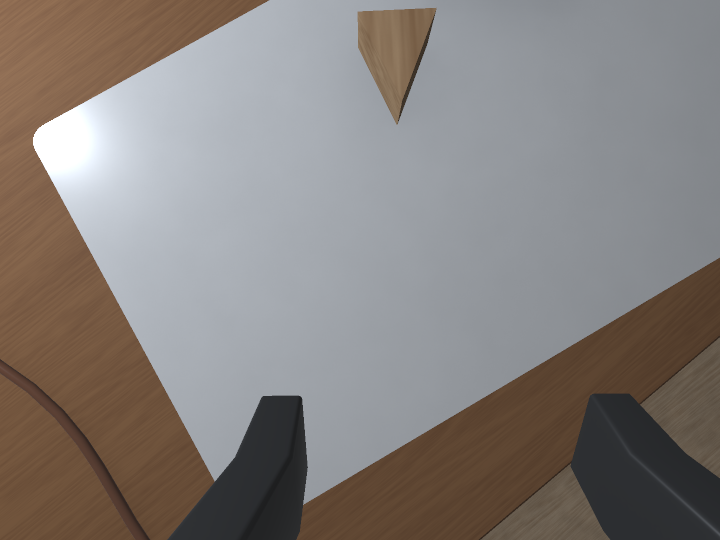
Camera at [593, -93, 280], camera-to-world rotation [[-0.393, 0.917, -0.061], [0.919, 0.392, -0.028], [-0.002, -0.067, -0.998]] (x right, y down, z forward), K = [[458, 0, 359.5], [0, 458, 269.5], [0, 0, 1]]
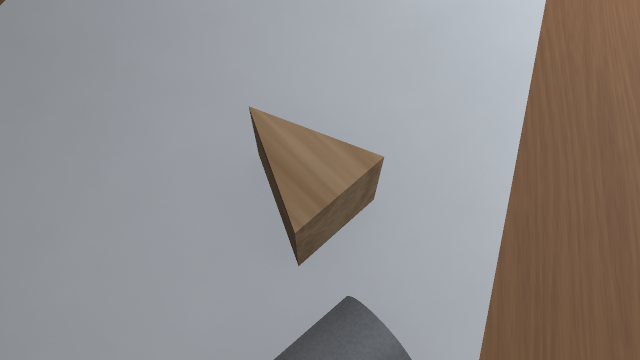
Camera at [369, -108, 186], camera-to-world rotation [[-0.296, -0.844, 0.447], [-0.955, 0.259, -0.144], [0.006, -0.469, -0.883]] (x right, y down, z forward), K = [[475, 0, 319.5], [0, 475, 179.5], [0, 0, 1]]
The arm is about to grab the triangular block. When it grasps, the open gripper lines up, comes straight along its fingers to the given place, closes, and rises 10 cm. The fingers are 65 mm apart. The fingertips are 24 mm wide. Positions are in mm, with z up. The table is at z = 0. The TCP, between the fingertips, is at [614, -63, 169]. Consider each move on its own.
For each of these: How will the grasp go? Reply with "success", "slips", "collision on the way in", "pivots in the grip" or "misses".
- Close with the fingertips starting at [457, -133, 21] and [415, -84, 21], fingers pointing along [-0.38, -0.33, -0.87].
collision on the way in
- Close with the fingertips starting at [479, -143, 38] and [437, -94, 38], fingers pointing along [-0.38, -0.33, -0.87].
slips
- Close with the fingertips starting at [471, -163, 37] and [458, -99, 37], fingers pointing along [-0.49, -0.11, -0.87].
slips
